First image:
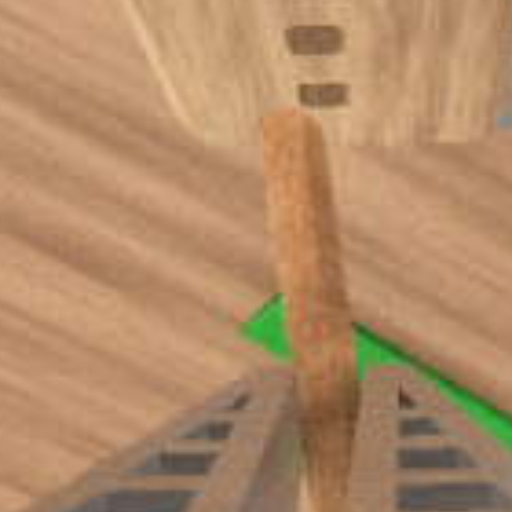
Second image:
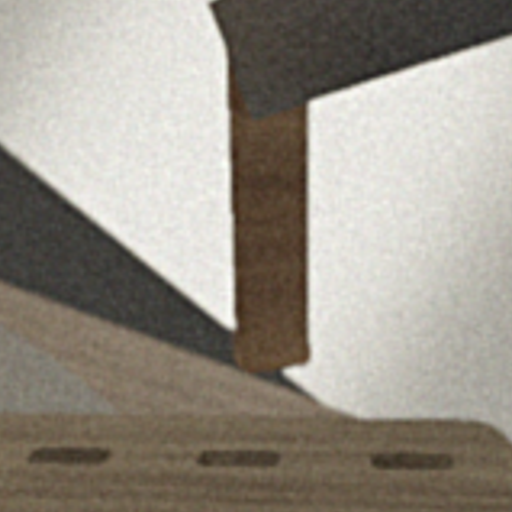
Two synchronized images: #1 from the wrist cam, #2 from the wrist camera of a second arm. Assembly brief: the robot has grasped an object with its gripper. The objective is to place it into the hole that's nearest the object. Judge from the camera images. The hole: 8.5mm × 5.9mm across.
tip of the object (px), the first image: (290, 120)
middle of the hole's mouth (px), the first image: (315, 40)
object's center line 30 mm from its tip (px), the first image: (332, 416)
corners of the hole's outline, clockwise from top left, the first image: (282, 26), (342, 25), (345, 54), (289, 55)
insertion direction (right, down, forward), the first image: [-0.02, -0.99, 0.11]
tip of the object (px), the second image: (272, 363)
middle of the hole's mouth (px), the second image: (239, 458)
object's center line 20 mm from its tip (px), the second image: (269, 165)
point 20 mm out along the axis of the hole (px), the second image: (235, 262)
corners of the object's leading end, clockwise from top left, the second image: (238, 359), (299, 354), (307, 367), (245, 372)
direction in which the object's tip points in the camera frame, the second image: [0.02, 0.87, 0.49]
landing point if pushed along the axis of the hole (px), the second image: (273, 452)
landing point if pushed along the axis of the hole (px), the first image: (288, 29)
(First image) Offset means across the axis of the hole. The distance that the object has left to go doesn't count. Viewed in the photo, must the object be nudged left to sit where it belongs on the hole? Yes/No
No
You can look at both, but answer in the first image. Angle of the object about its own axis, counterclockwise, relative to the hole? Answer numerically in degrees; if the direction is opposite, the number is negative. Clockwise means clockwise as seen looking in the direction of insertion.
16
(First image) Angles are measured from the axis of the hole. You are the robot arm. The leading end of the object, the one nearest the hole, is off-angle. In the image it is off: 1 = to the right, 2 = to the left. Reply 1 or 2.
2
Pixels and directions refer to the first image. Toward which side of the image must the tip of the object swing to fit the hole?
Right
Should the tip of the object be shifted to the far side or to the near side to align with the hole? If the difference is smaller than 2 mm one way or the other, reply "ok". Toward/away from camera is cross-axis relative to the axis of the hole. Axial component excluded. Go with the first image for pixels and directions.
far side
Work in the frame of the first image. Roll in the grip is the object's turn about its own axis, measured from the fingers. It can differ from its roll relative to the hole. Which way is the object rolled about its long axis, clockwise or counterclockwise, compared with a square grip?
counterclockwise
